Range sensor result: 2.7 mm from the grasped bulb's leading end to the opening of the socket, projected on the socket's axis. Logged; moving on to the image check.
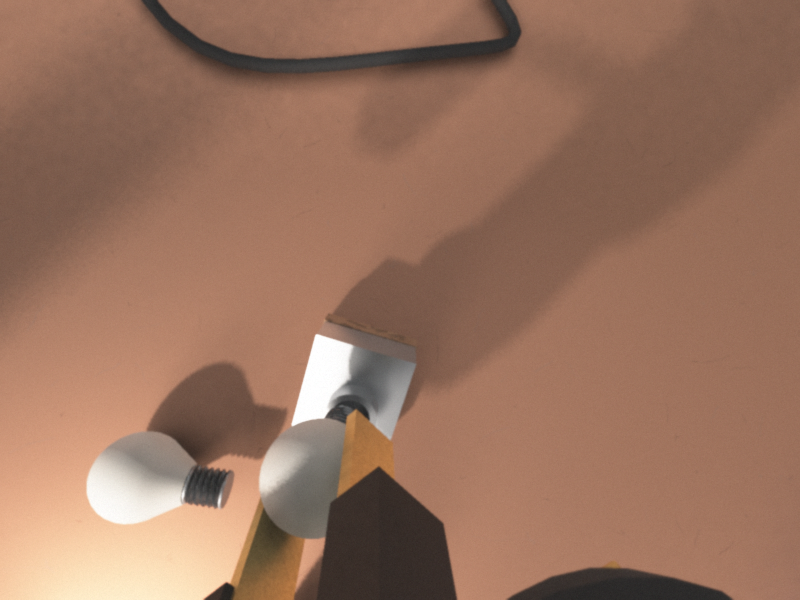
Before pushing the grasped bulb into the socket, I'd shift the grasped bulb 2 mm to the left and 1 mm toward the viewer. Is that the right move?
Not yet. That move goes the wrong way. Swing the grasped bulb's tail end 5.0° to the right and 3.3° away from the viewer, pivoting on its leading end. Shift the grasped bulb 2 mm to the right and 1 mm toward the viewer. Then guide it straight in.

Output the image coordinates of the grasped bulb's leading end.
[342, 422]

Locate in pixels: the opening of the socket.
[350, 418]

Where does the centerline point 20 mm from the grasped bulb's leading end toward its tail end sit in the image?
[328, 452]

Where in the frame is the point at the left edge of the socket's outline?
[330, 413]

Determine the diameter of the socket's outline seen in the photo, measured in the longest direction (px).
39

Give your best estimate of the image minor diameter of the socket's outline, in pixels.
35

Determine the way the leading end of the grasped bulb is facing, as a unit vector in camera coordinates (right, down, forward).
[0.09, -0.17, 0.98]

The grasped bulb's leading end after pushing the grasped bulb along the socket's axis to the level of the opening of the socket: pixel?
[343, 418]

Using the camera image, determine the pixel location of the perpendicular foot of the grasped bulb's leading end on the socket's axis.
[349, 422]
